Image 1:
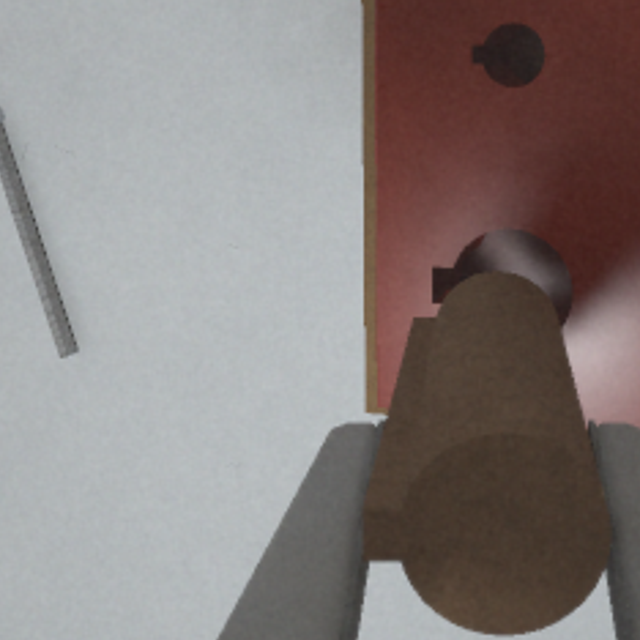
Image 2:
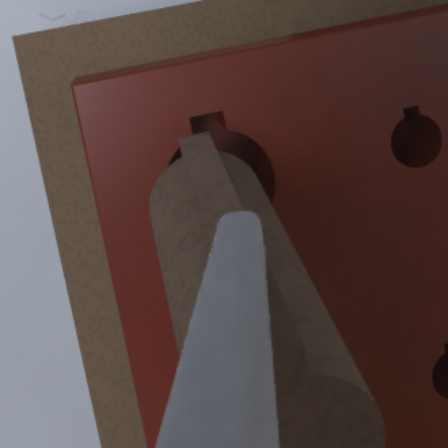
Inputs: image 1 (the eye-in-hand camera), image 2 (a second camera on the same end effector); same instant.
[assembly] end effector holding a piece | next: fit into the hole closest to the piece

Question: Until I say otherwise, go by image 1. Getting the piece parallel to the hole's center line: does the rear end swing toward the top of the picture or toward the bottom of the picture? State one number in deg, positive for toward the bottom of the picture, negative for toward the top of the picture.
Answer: 0

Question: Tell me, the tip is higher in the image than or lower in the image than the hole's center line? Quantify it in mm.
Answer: Lower, 4.4 mm

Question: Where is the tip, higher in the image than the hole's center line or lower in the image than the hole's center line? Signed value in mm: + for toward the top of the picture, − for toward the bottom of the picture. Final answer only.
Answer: -4.4

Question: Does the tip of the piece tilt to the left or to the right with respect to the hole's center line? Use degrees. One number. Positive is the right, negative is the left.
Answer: -14

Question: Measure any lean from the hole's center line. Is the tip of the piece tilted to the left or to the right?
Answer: The tip is tilted to the left.
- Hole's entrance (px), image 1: [510, 290]
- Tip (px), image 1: [497, 332]
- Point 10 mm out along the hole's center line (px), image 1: [498, 305]
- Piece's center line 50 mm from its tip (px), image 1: [501, 457]
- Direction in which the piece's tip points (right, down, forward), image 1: [0.00, -0.12, 0.99]
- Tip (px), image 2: [206, 203]
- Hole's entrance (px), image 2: [220, 185]
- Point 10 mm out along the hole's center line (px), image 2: [226, 194]
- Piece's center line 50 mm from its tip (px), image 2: [262, 359]
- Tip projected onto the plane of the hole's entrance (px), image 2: [199, 191]
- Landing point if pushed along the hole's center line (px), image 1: [511, 313]
